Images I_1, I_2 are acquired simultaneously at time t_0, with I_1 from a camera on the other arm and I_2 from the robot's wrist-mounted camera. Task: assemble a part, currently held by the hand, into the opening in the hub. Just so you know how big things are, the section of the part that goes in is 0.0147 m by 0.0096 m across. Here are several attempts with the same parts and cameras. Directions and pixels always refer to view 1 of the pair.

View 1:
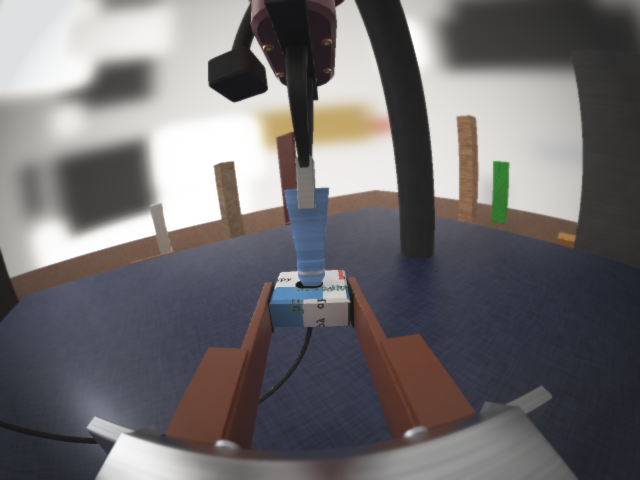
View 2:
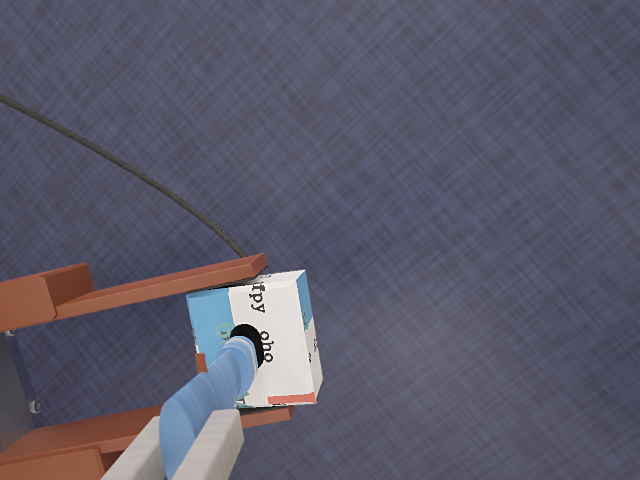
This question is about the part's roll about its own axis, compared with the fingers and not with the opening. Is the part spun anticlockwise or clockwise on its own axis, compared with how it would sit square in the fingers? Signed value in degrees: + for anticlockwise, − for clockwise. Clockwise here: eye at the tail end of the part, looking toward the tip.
0
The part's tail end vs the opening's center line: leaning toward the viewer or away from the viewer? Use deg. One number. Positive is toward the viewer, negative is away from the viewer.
-6
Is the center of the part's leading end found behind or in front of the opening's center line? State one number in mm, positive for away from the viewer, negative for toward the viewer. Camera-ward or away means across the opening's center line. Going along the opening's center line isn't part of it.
-0.9
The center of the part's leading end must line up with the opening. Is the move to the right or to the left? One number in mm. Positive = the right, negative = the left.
-1.5
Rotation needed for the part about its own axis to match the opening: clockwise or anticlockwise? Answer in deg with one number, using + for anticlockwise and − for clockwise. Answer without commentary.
+1
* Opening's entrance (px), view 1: (309, 283)

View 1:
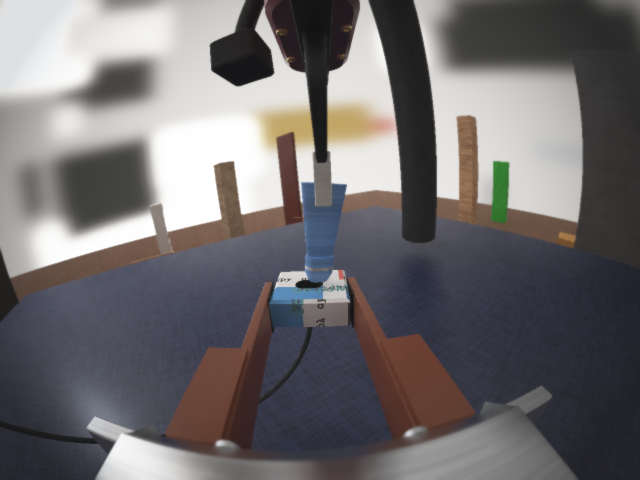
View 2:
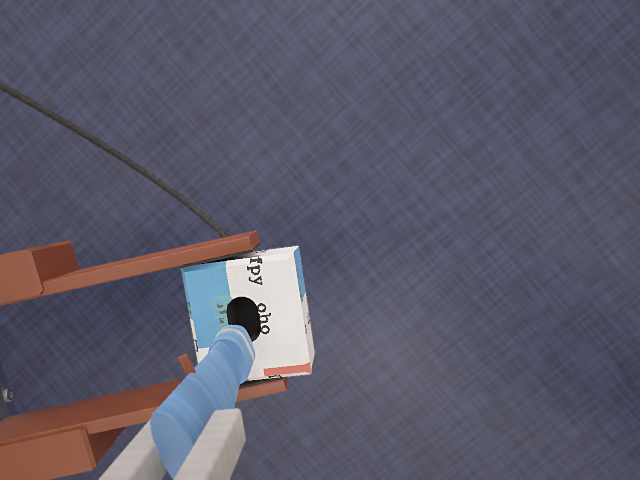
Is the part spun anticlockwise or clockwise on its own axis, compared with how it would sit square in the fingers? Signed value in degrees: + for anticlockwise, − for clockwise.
+13
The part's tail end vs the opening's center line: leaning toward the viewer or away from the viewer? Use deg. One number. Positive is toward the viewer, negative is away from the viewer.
-1
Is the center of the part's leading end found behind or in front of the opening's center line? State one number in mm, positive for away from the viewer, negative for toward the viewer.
-1.6
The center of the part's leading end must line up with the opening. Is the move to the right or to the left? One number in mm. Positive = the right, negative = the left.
-5.1
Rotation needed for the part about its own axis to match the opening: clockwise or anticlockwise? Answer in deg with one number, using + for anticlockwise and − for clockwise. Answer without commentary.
-13
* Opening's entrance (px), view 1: (309, 283)

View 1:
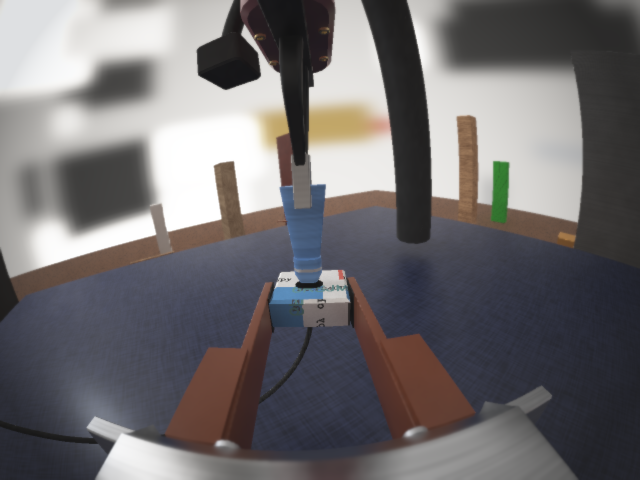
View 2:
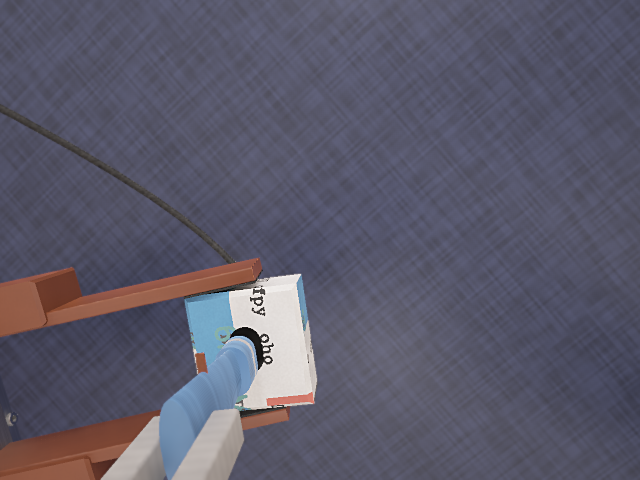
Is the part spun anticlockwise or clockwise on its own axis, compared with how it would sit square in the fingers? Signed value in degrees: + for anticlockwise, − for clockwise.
0
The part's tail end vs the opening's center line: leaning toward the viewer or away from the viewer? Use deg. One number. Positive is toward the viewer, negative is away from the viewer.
0
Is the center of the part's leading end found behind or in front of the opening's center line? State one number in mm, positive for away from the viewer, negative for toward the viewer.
0.0
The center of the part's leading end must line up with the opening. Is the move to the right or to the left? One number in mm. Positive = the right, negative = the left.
0.0
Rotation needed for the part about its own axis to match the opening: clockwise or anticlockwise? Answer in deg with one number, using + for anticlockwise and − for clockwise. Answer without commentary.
0
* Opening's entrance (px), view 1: (309, 283)

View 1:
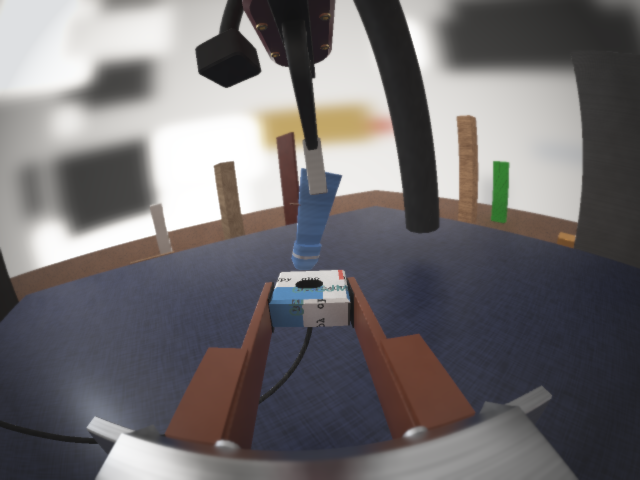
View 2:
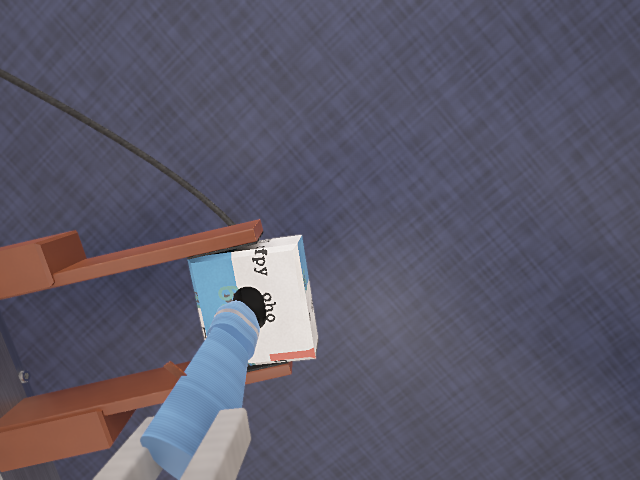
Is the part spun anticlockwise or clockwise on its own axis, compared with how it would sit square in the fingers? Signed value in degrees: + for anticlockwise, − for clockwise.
+30
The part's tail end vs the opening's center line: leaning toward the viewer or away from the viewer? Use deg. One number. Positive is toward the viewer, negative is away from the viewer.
+2
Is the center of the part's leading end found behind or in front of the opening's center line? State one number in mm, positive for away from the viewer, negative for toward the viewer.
+0.4
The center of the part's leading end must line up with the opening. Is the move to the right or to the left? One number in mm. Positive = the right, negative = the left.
+2.4
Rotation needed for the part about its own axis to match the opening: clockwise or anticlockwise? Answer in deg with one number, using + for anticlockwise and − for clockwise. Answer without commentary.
-30
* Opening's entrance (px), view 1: (309, 283)

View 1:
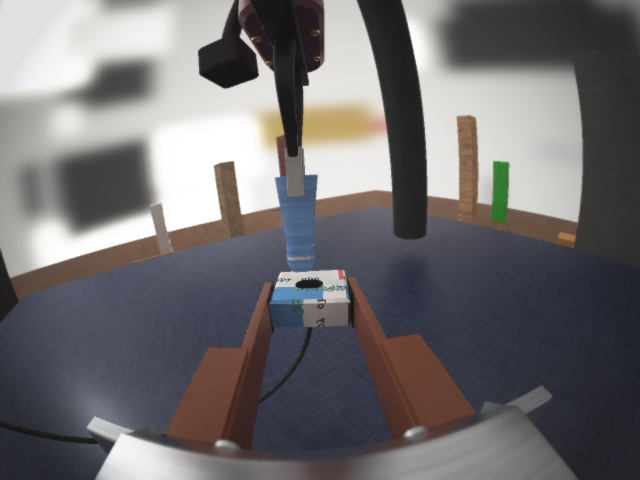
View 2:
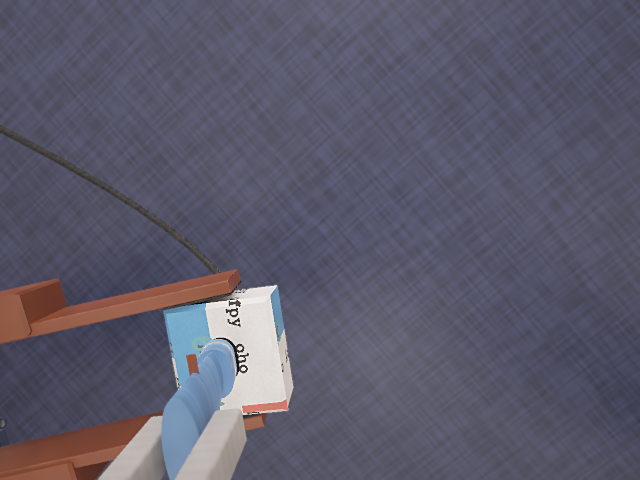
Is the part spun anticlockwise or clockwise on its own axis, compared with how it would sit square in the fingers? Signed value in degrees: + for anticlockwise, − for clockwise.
0
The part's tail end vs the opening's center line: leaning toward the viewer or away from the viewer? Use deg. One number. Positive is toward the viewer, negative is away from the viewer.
-9
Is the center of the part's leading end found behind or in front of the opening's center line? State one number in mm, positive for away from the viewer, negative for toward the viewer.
+2.9
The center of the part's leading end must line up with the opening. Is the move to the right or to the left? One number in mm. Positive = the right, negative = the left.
+3.6
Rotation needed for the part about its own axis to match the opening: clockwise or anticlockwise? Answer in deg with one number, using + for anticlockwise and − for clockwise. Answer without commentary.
0
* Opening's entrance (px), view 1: (309, 283)
